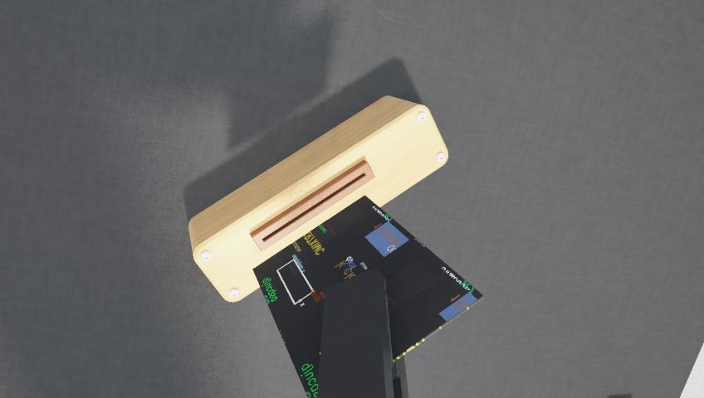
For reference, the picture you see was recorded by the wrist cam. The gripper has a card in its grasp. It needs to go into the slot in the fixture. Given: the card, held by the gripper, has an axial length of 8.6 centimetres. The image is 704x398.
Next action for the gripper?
Swing the card's rear end 3 degrees up in the image, pivoting on its leading end. Shift the card 8.9 mm right and 2.0 mm up in the image. Then push it straight in.
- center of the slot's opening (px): (314, 206)
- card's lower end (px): (309, 231)
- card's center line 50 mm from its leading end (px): (353, 290)
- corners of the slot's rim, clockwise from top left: (264, 238), (362, 173), (364, 176), (265, 240)
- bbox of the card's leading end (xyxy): [255, 196, 362, 268]
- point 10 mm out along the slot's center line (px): (321, 213)
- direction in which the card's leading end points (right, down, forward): [-0.35, -0.32, 0.88]
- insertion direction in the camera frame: [-0.33, -0.28, 0.90]
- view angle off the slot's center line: 23 degrees
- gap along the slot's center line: 24.8 mm
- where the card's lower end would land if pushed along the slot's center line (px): (295, 213)
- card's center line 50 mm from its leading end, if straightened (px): (350, 284)
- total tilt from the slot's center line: 3 degrees
